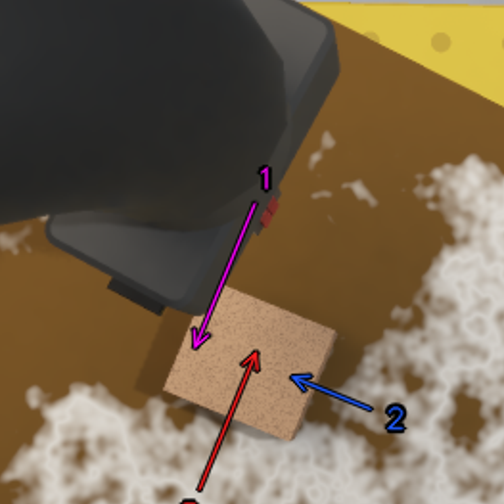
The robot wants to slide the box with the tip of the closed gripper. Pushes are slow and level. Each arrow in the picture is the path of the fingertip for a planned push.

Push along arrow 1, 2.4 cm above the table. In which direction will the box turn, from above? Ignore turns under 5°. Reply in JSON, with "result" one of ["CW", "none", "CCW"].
{"result": "CCW"}
